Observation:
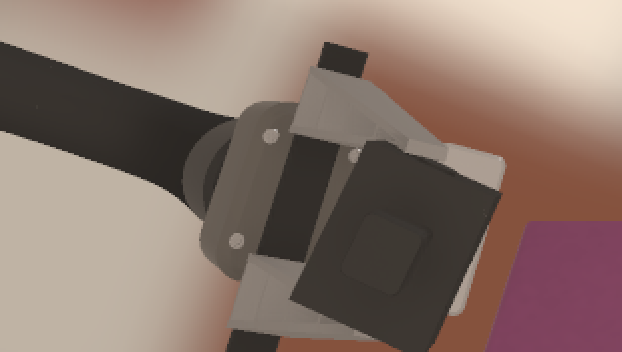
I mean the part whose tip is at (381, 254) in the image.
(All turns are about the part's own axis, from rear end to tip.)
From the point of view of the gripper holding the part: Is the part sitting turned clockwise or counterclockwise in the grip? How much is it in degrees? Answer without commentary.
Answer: 11° counterclockwise
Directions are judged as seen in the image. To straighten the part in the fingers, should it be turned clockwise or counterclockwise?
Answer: Counterclockwise
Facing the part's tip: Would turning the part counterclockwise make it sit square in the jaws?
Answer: Yes
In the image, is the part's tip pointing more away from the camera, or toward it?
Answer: Toward
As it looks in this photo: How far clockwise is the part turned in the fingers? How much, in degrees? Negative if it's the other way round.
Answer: 11
